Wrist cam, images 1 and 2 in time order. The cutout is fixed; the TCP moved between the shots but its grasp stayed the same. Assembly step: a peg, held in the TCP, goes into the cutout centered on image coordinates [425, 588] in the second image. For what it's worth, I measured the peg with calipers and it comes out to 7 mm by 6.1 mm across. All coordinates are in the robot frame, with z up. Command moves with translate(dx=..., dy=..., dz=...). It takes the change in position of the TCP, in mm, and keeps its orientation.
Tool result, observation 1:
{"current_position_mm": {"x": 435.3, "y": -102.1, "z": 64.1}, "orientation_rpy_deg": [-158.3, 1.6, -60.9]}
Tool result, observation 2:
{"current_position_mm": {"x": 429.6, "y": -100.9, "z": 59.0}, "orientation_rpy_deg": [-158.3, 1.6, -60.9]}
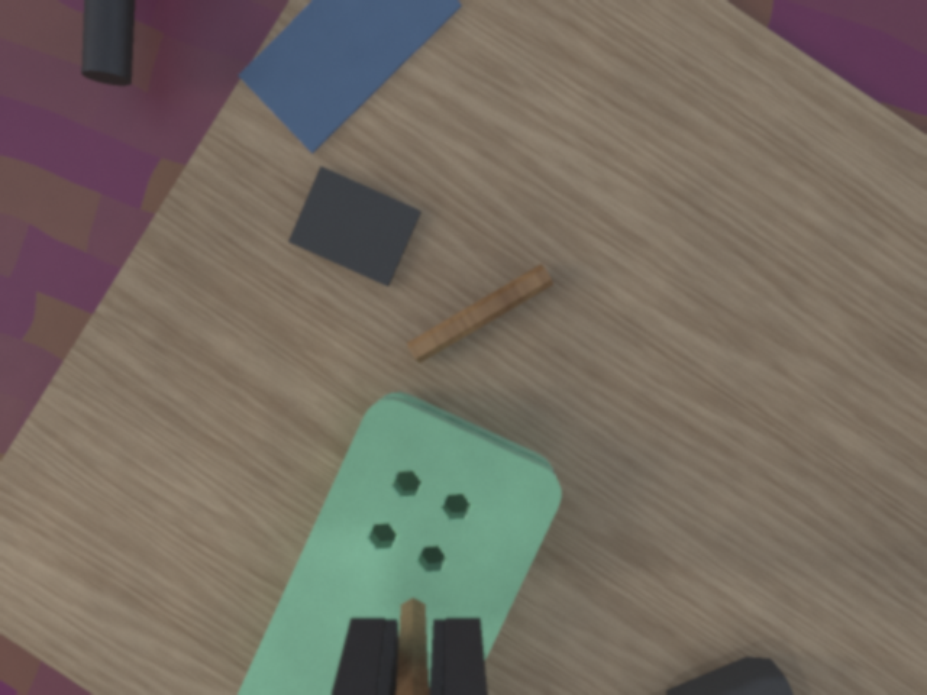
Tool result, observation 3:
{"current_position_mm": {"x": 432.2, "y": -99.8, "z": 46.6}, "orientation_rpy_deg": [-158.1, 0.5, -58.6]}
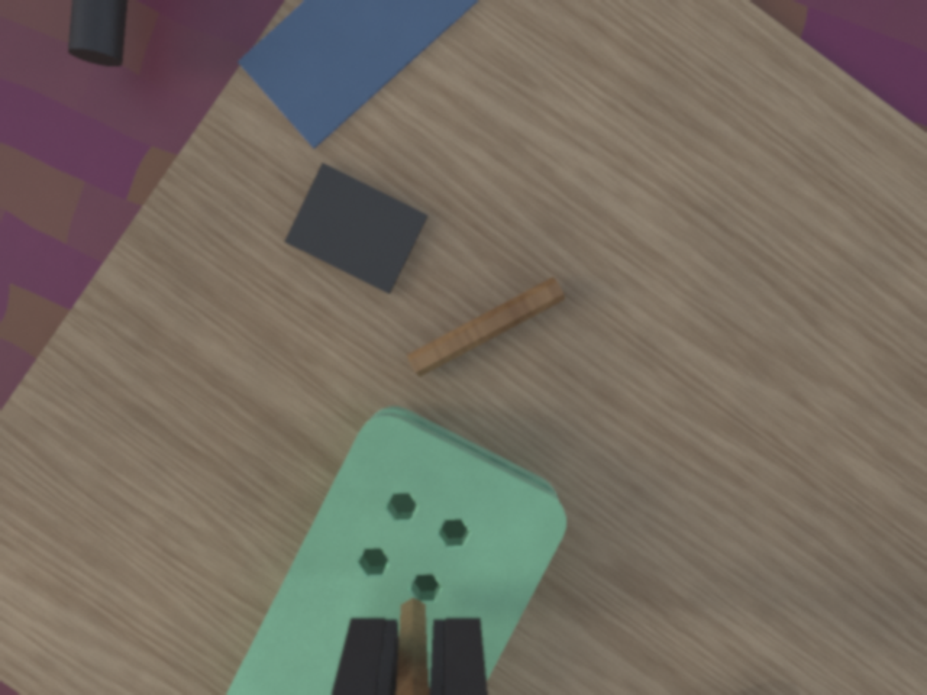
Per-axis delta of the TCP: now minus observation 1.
{"x": -3.1, "y": 2.3, "z": -17.5}
